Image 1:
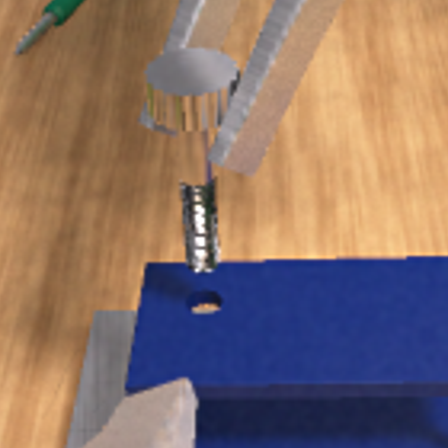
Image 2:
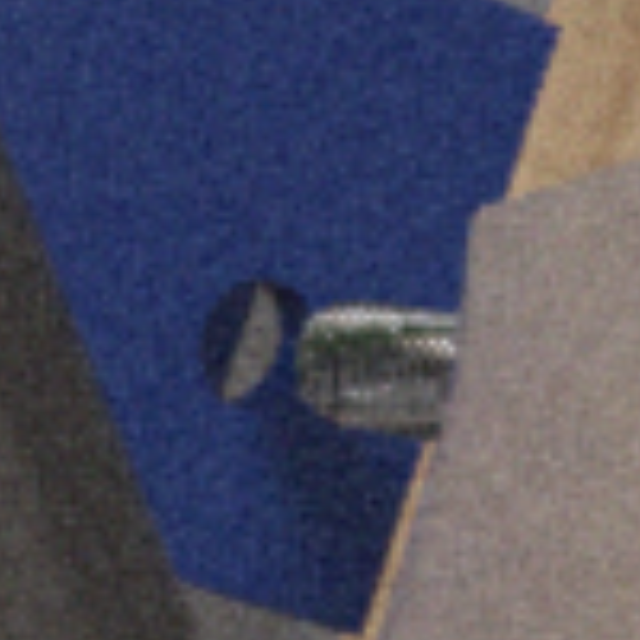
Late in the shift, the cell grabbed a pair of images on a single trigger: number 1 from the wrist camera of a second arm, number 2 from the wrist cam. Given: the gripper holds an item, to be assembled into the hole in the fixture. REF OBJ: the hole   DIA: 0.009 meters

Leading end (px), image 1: (202, 263)
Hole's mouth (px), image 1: (203, 301)
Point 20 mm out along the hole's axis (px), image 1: (197, 234)
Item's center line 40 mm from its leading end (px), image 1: (193, 112)
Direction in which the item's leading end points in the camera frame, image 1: [0.04, 0.68, 0.74]
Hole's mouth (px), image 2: (257, 344)
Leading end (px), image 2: (344, 360)
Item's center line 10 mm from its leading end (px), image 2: (426, 375)
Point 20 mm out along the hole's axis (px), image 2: (418, 386)
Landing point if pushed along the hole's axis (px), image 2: (251, 336)
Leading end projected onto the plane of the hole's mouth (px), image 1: (206, 302)
